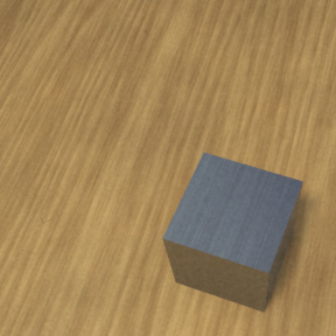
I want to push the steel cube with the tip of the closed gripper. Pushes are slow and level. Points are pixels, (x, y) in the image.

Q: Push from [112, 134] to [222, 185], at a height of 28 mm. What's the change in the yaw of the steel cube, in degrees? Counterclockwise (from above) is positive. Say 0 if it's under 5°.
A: -28
